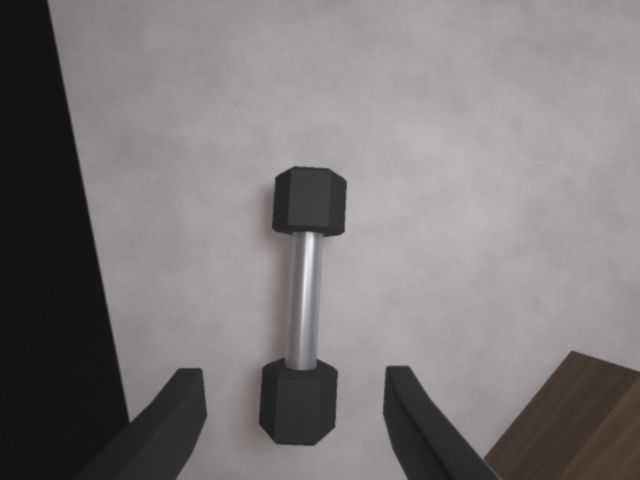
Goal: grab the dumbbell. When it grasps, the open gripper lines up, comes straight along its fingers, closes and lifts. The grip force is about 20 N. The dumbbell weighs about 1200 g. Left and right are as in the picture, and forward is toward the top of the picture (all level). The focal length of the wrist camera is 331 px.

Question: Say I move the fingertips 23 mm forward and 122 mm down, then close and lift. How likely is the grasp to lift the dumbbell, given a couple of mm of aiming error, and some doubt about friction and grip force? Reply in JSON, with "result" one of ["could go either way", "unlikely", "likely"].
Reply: {"result": "could go either way"}

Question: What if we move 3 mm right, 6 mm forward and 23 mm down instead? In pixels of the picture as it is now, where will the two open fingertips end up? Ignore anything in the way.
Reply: (227, 360) and (378, 358)

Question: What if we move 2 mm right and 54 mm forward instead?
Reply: (215, 252) and (387, 251)

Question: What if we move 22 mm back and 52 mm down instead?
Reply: (235, 400) and (363, 399)

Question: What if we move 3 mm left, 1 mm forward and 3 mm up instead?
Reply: (193, 393) and (376, 391)
